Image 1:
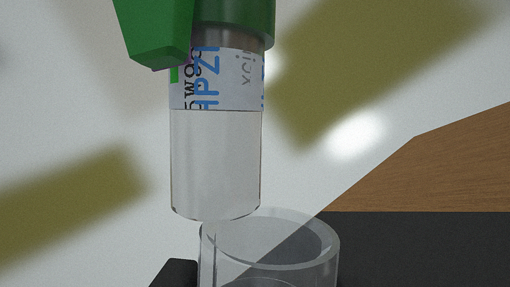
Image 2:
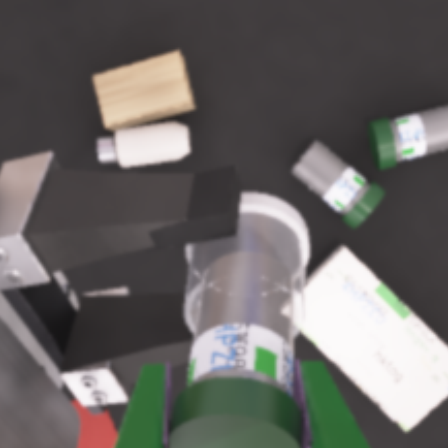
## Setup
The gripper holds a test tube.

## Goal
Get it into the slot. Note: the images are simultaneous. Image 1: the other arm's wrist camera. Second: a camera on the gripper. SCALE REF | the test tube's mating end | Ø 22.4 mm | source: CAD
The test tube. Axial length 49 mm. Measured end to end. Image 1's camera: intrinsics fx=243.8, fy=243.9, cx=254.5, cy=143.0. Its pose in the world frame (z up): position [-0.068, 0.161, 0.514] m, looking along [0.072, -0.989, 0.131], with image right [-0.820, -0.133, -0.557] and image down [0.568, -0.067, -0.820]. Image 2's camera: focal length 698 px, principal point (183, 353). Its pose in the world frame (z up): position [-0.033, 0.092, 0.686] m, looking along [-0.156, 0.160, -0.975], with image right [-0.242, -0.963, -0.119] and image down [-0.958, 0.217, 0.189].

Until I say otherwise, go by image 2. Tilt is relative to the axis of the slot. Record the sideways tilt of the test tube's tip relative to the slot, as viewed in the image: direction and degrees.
Right, 2°

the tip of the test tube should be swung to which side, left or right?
left

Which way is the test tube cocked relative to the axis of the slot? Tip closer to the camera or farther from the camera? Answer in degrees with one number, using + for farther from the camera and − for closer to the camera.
+1

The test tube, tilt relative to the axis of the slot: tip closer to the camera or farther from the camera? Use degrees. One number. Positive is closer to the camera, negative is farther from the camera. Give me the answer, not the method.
-1

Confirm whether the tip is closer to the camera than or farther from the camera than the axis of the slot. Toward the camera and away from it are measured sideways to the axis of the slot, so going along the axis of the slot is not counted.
closer

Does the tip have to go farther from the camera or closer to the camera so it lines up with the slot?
farther
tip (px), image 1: (216, 205)
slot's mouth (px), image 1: (268, 229)
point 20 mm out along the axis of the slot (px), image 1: (273, 143)
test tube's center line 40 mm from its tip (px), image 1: (217, 42)
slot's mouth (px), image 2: (244, 314)
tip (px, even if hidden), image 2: (248, 283)
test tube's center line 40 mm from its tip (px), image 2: (236, 417)
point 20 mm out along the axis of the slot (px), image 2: (242, 374)
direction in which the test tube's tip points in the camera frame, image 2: [0.12, -0.75, 0.65]
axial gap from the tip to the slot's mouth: 3.0 mm
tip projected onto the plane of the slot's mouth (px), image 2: (248, 275)
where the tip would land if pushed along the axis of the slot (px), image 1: (216, 216)

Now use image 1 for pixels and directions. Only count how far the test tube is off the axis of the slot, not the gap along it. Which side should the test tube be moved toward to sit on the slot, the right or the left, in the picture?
right

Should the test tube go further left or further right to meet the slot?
right
